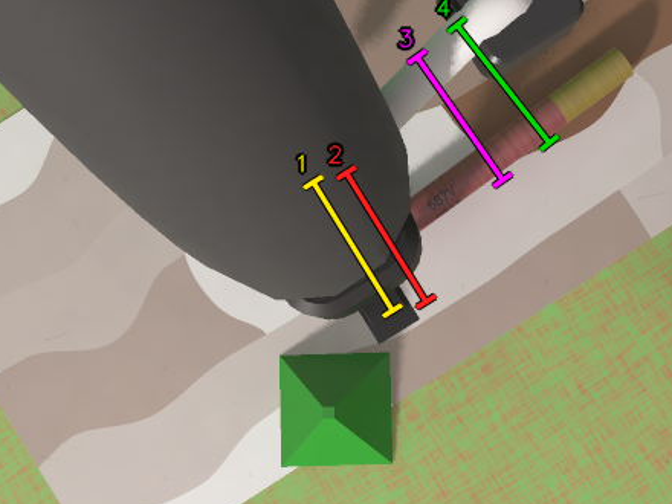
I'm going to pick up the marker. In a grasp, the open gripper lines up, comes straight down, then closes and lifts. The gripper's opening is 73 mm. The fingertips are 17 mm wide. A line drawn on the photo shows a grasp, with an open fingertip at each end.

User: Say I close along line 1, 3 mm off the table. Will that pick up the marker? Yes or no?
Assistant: No
